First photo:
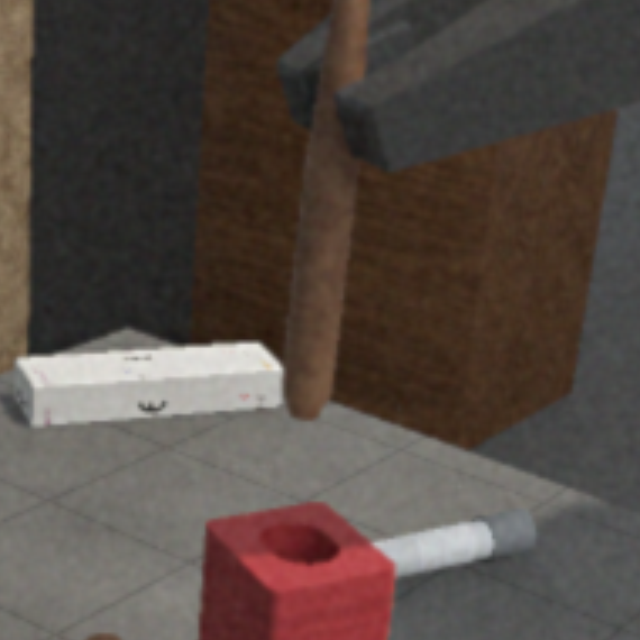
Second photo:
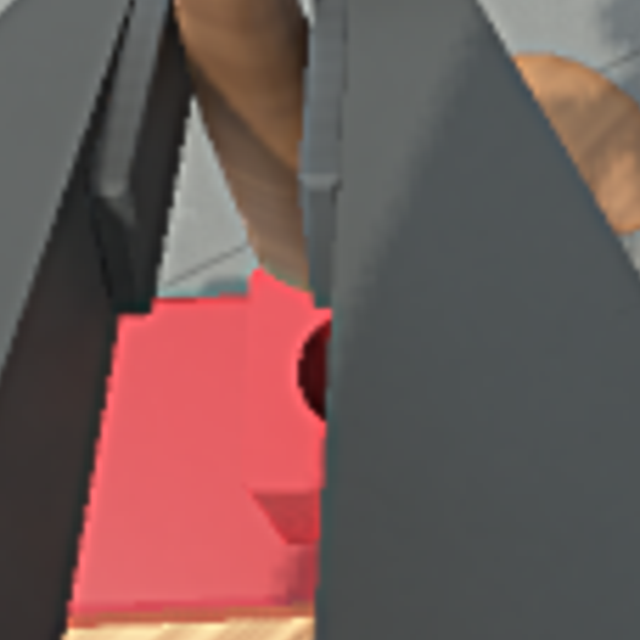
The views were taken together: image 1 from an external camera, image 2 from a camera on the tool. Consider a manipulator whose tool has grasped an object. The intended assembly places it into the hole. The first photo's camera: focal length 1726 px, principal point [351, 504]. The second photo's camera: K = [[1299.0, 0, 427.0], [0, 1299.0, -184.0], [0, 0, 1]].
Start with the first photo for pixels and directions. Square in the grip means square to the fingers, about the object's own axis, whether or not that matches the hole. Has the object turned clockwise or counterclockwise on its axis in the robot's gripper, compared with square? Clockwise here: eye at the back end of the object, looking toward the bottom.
Clockwise
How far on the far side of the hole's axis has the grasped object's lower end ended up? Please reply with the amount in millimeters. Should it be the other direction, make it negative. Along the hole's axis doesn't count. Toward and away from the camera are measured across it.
-5.2
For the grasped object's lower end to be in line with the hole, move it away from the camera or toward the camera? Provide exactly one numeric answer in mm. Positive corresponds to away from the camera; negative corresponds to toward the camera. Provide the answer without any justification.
+5.2
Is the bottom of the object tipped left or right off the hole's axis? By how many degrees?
Left, 1.4 degrees
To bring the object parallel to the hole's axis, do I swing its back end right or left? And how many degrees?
Left, 1.4 degrees
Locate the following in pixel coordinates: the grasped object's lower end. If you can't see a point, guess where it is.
[303, 412]
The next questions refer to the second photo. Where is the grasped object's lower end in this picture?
[311, 259]
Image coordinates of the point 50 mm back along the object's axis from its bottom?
[246, 31]
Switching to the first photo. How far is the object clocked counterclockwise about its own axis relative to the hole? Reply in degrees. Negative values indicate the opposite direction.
-26.1
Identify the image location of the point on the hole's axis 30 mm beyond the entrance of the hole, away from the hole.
[315, 377]
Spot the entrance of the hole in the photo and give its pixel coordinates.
[299, 543]
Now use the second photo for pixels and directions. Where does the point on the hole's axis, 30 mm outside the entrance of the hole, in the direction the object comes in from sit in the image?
[348, 286]
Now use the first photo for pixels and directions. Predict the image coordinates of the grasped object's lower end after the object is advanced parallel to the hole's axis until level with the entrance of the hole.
[290, 557]
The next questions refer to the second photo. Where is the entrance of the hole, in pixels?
[364, 368]
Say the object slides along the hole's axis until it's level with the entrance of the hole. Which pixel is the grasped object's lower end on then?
[330, 333]
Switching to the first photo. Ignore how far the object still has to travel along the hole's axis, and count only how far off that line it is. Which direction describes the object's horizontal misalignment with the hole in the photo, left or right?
Left
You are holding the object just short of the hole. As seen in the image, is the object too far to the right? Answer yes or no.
No
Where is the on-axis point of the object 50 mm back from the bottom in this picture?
[340, 96]
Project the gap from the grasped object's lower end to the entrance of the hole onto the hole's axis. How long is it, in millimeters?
26.0 mm
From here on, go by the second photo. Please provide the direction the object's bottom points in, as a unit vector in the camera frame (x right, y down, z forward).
[0.01, 0.57, 0.82]
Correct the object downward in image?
Yes
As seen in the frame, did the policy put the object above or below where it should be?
Above
